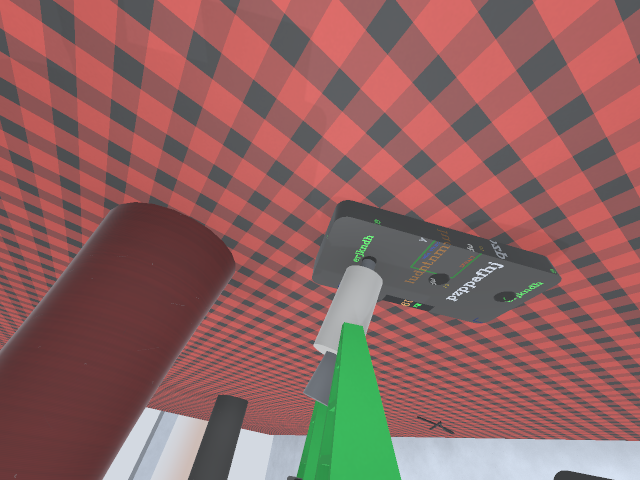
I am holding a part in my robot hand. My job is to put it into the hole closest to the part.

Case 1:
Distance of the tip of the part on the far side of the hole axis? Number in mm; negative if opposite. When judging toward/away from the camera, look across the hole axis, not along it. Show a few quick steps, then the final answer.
Tip at (369, 262), hole at (369, 260)
Gap along the axis ≈ 1.0 mm
Pushed straight in, it lands at (369, 260)
Its miss has a component of 0.0 px farther from the camera
Scale that way ≈ 1.51 px/mm
Offset = 0.0 / 1.51 = 0.0 mm
Answer: 0.0
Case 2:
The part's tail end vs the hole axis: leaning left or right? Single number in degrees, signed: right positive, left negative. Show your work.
Tip at (369, 262)
50 mm back along its center line: (320, 391)
If it were straight, that would be at (372, 404)
The difference has a component of 53.6 px left
At about 3.44 px/mm, that's 53.6 / 3.44 = 15.6 mm
Its tail end leans asin(15.6 / 50) = 18° that way, so its tip points right
Answer: -18
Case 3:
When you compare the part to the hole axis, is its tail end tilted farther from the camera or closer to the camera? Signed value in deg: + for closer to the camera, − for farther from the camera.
-5
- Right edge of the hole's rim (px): (376, 260)
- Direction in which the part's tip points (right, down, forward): [0.41, -0.74, 0.53]
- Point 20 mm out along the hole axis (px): (370, 303)
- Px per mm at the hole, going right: 2.4
